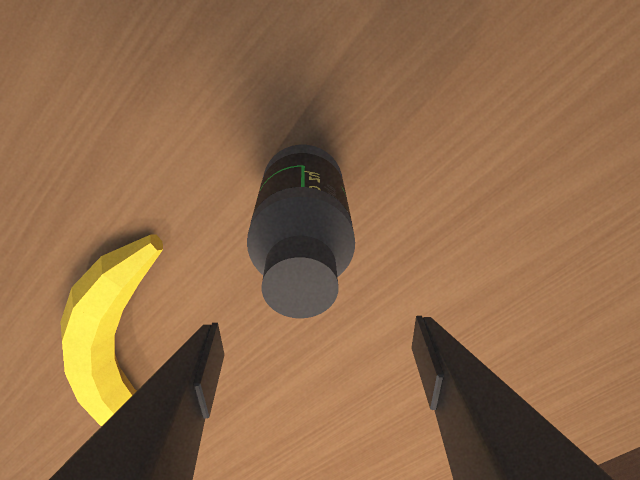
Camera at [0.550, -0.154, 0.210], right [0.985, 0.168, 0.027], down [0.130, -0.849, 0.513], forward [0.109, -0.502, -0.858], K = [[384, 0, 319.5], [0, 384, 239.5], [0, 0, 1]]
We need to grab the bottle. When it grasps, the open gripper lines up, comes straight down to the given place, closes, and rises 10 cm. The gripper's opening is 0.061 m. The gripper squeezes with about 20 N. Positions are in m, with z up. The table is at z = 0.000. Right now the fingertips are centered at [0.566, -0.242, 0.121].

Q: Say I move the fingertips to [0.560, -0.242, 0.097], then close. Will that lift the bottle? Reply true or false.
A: true

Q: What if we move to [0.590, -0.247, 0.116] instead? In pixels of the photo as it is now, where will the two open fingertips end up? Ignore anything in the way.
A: [293, 346] and [470, 340]

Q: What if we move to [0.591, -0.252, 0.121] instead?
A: [294, 370] and [473, 363]
